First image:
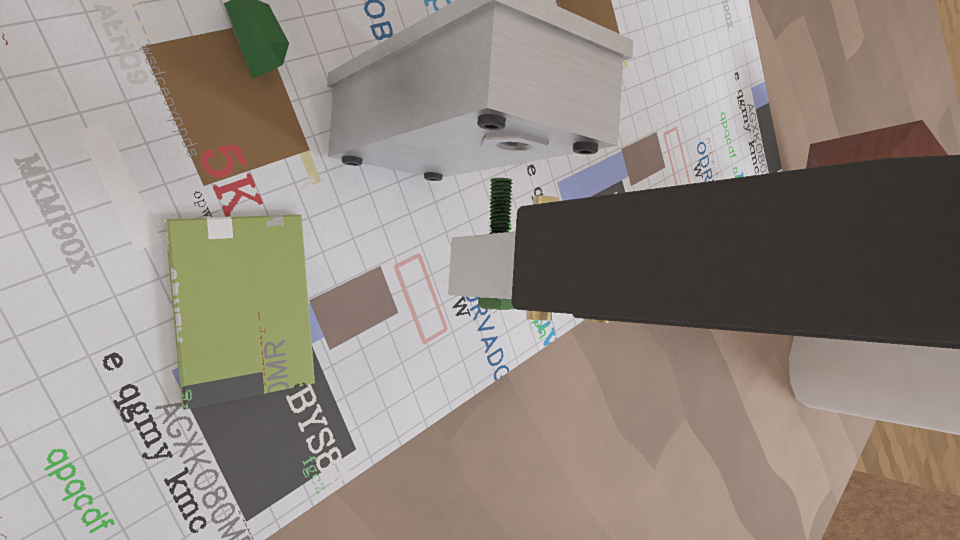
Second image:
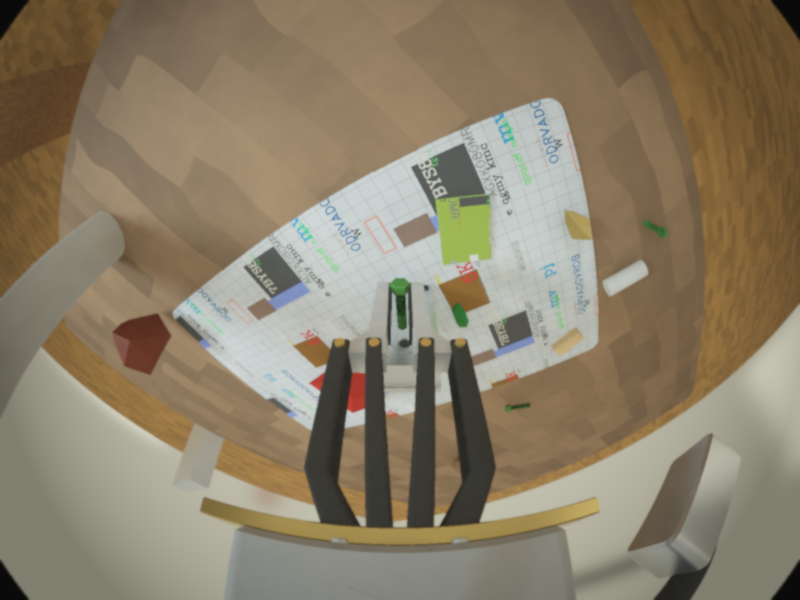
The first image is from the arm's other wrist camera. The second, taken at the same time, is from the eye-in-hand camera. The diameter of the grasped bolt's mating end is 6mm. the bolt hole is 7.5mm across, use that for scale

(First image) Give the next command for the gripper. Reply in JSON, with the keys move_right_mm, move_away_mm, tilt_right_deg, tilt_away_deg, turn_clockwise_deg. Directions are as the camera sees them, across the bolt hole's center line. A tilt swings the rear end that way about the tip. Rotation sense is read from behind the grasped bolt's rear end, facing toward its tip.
{"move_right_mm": 2.6, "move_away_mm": -5.5, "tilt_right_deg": -2, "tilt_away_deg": -2, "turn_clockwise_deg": 0}
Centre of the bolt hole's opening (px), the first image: (513, 146)
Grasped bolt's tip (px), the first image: (501, 179)
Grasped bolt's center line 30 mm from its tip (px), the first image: (497, 296)
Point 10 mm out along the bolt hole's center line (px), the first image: (511, 186)
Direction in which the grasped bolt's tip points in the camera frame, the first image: [0.03, -1.00, 0.00]
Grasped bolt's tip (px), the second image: (402, 326)
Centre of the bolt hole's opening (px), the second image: (404, 342)
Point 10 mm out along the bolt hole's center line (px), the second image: (404, 330)
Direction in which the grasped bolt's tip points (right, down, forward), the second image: [0.05, 0.78, 0.62]
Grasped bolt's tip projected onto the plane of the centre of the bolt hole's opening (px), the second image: (402, 335)
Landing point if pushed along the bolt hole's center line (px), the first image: (503, 150)
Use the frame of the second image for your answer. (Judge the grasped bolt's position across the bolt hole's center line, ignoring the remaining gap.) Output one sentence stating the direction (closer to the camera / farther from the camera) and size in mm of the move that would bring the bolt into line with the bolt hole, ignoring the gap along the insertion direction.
Move it 5.9 mm closer to the camera.
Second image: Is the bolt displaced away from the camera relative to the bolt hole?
Yes
